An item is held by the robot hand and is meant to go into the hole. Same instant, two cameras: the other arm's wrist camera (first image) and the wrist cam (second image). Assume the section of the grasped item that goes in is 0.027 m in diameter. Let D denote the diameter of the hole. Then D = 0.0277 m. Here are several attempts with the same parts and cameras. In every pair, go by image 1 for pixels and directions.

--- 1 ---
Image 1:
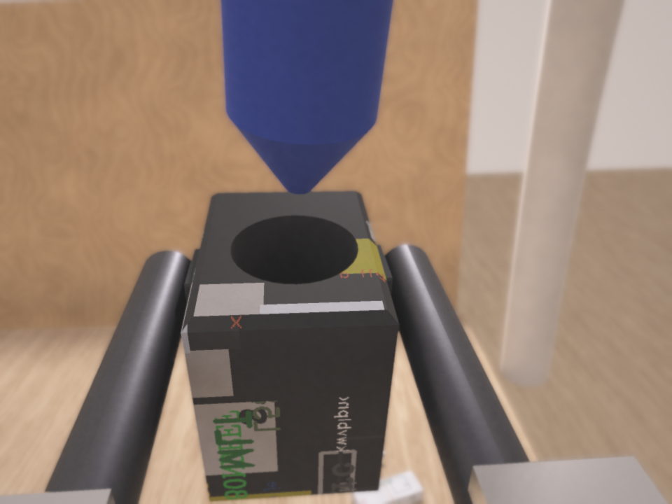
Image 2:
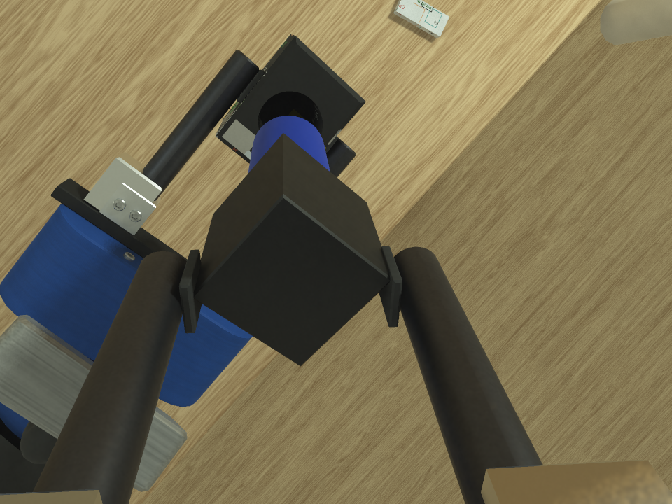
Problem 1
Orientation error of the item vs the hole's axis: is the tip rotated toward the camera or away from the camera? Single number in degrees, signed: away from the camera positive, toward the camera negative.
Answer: 5.4
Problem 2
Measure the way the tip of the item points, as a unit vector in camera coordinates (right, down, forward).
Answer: [-0.08, 0.78, 0.62]
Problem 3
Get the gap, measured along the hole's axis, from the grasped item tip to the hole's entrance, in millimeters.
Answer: 16 mm

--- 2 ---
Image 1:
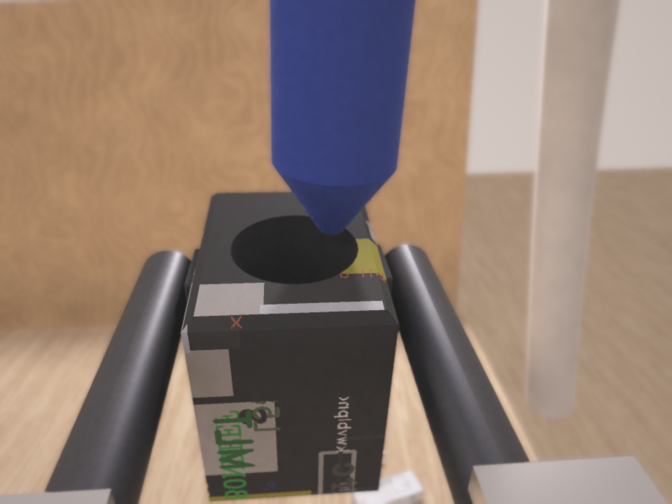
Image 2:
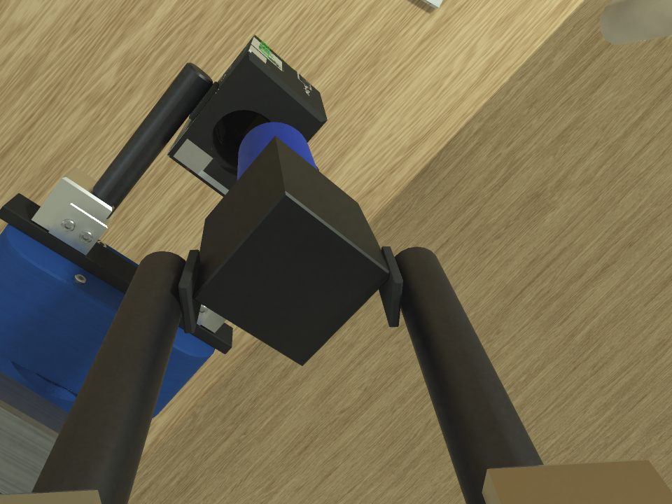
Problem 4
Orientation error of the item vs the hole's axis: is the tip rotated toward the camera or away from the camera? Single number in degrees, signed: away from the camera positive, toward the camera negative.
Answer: -3.6
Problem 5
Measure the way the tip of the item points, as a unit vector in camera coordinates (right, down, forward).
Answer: [-0.05, 0.87, 0.49]
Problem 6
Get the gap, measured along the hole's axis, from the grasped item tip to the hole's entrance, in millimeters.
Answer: 0 mm

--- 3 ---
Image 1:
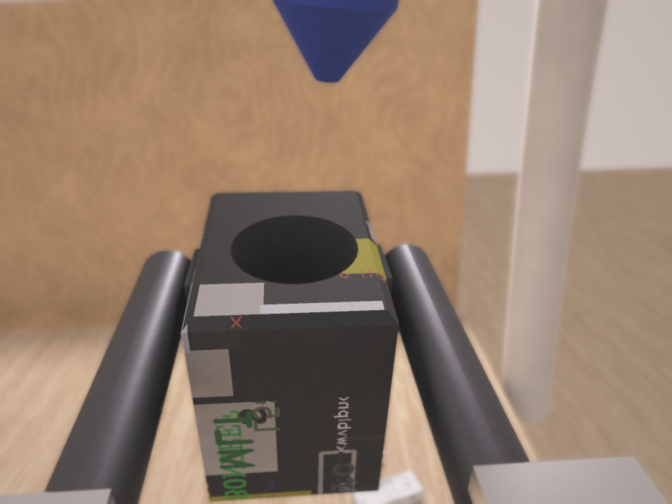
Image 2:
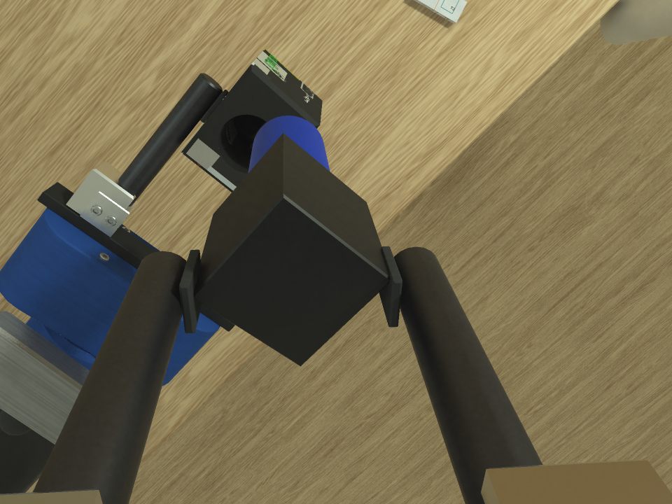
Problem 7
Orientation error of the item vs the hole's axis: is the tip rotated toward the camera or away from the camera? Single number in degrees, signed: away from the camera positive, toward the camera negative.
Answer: -2.8
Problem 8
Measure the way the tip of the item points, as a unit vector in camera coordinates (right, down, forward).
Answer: [-0.10, 0.86, 0.50]
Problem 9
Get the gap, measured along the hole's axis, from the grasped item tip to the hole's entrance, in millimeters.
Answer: 30 mm

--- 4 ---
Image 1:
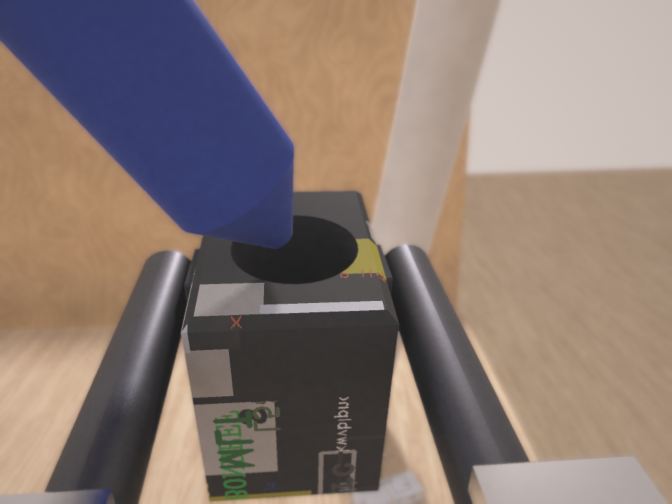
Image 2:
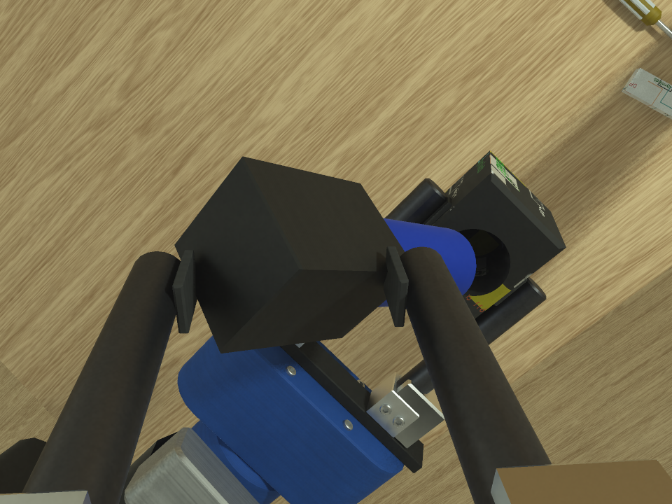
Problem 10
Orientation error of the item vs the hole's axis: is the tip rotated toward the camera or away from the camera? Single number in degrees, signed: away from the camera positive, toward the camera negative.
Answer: 5.2
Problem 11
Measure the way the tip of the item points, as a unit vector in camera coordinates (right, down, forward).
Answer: [0.49, 0.66, 0.57]
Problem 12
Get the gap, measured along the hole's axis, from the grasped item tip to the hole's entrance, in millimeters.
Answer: 4 mm
